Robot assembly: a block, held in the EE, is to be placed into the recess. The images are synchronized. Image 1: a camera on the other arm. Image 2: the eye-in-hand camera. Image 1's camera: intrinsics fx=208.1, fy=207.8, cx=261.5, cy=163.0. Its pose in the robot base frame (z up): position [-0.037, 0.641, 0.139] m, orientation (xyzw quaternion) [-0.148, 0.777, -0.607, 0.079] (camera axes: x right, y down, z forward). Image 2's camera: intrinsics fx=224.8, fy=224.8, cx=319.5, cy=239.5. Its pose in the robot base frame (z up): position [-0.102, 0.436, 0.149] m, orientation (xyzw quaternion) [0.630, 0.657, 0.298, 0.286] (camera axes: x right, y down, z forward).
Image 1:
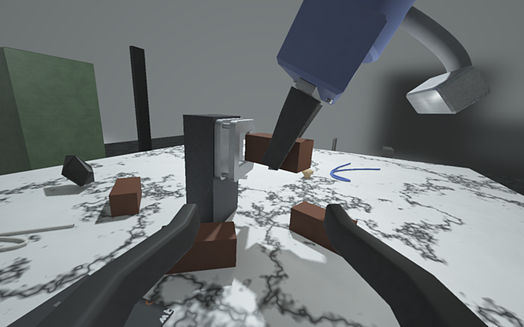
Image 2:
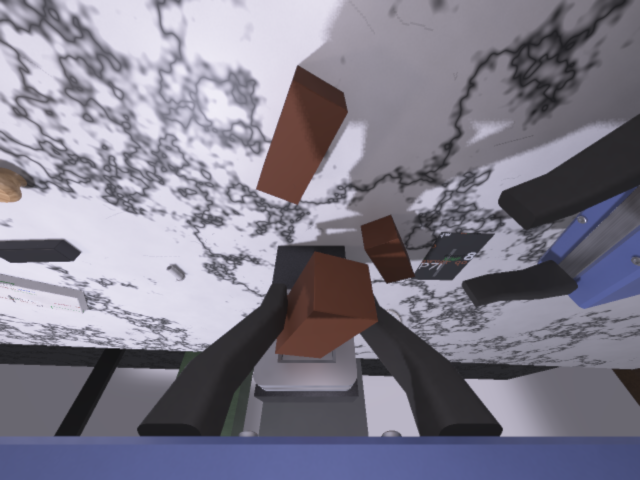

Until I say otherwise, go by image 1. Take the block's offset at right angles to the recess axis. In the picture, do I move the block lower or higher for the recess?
Move it lower in the picture.
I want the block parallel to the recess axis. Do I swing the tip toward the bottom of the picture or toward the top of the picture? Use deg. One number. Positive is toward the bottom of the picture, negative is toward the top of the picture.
3.8
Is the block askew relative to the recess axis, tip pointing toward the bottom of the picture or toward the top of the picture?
up
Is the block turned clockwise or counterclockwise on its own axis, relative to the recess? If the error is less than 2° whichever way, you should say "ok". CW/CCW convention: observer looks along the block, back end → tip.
ok
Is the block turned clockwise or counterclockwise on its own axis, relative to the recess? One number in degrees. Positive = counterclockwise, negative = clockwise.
0.0
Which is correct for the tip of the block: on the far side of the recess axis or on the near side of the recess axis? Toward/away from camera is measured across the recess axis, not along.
far side
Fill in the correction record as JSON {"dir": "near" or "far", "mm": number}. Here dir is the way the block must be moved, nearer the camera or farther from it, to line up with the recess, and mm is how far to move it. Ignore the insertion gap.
{"dir": "near", "mm": 4.4}
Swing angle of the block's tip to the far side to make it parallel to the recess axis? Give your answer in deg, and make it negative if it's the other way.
-21.4
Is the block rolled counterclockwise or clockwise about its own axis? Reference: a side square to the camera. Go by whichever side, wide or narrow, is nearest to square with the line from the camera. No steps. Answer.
counterclockwise
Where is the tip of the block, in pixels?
x=253, y=146
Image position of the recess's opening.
x=245, y=147
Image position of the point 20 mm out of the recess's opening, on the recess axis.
x=263, y=149
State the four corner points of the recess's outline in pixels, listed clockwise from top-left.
x=240, y=134, x=251, y=131, x=250, y=158, x=239, y=165
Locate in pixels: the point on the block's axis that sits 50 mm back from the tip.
x=292, y=153
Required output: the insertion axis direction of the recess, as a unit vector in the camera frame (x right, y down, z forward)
[-0.96, -0.12, 0.26]
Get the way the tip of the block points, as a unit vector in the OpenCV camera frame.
[-0.78, -0.20, 0.59]
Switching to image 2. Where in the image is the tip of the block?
x=299, y=331
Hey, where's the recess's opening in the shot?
x=307, y=332
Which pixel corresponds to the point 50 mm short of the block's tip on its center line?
x=331, y=297
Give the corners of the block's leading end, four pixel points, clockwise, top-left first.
x=280, y=307, x=319, y=314, x=319, y=357, x=275, y=353
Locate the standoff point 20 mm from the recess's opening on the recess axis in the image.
x=306, y=320
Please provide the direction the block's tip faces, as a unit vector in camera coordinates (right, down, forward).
[-0.37, 0.61, 0.70]
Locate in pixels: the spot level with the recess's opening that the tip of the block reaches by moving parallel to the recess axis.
x=300, y=335
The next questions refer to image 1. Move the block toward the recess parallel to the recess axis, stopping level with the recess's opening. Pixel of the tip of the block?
x=247, y=145
